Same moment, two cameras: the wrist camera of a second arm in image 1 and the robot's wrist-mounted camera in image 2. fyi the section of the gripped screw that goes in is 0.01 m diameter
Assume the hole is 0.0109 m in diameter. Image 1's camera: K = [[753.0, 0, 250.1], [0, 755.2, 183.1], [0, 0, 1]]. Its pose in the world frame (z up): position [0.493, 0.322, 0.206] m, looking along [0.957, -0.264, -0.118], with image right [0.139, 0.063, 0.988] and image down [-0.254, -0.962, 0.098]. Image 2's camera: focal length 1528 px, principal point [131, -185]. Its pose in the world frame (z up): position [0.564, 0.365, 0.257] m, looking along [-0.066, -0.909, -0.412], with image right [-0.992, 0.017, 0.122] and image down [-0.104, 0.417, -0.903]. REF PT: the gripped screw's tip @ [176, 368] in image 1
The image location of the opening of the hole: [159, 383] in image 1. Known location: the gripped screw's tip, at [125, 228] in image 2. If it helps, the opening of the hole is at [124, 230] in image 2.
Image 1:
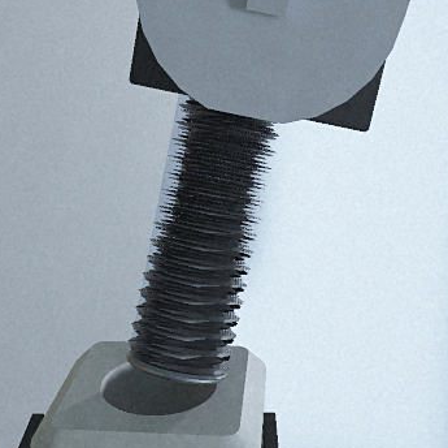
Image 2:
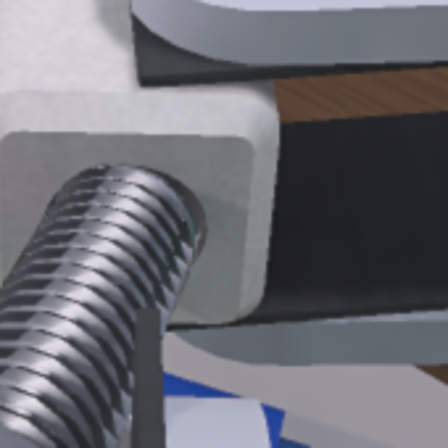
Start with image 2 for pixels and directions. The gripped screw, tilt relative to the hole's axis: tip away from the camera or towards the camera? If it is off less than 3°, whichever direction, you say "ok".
away
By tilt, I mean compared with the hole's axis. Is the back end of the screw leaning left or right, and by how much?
Left, 16°
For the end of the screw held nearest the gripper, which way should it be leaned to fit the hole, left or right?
right
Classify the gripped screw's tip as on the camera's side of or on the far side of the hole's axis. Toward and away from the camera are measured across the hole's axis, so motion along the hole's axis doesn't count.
camera's side
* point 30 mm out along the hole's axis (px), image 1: [152, 61]
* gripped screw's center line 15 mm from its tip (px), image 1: [209, 211]
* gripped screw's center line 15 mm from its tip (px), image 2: [53, 370]
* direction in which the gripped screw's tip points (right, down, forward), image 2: [0.26, -0.27, 0.93]
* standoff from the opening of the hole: 1.6 mm
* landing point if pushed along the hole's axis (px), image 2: [125, 211]
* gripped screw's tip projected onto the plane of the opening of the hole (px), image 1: [176, 384]
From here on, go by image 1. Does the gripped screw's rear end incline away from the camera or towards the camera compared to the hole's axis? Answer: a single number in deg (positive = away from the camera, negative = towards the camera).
14
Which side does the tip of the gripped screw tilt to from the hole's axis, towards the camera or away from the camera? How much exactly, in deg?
14° towards
